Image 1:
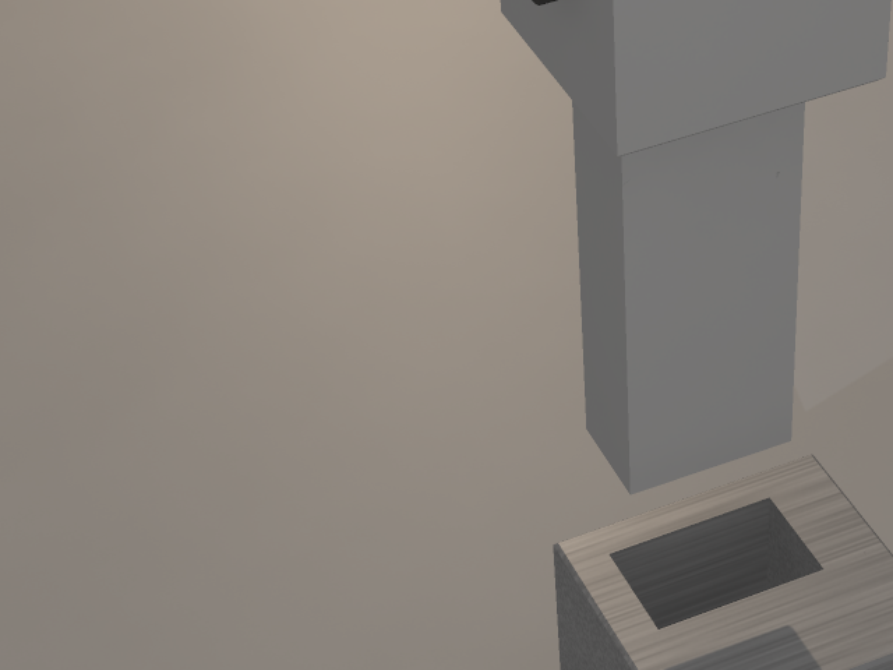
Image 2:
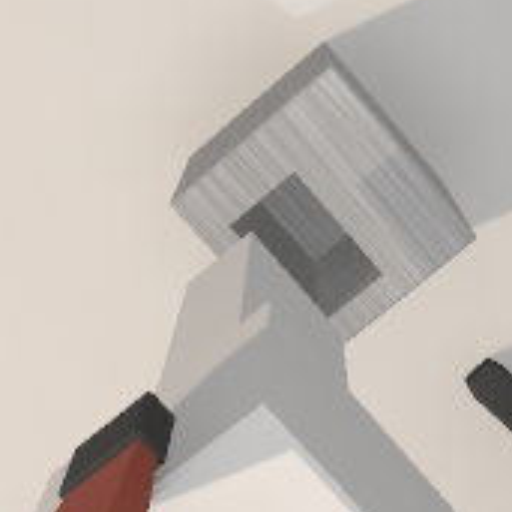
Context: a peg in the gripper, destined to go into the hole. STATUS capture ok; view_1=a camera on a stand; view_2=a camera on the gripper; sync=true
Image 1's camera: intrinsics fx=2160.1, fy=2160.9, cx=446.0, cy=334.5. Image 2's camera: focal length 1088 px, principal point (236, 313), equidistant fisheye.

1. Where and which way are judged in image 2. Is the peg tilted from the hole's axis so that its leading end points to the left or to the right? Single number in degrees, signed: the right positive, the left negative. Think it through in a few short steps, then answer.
Leading end at (265, 308)
50 mm back along its center line: (260, 385)
If it were straight, that would be at (260, 385)
The difference has a component of 0.7 px to the left
At about 4.61 px/mm, that's 0.7 / 4.61 = 0.2 mm
Its tail end leans asin(0.2 / 50) = 0° that way
Answer: 0
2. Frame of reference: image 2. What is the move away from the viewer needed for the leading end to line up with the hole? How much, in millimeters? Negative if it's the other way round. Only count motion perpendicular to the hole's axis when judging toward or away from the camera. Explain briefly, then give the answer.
Image 2: leading end at (265, 308), hole at (306, 250)
Image 1: leading end at (688, 439), hole at (715, 561)
Let g be the gap along the axis, d the offset away from image 2's camera, and s the offset to the right in image 2
s ≈ -11.0 mm
In image 2 it looks 14.3 mm out along the axis: 0.28 g + 0.96 d + 0.06 s = 14.3
In image 1 it looks 25.2 mm out along the axis: 0.69 g + 0.16 d - 0.71 s = 25.2
Solving: g = 23.2 mm, d = 8.8 mm
Answer: -8.8
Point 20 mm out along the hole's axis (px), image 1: (716, 494)
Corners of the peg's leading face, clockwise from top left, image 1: (594, 435), (740, 387), (783, 443), (633, 493)
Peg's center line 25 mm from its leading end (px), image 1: (687, 348)
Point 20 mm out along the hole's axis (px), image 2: (308, 272)
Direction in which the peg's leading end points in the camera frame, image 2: [0.05, -0.34, 0.94]
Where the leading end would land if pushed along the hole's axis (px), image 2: (267, 280)
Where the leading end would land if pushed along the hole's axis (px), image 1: (688, 517)
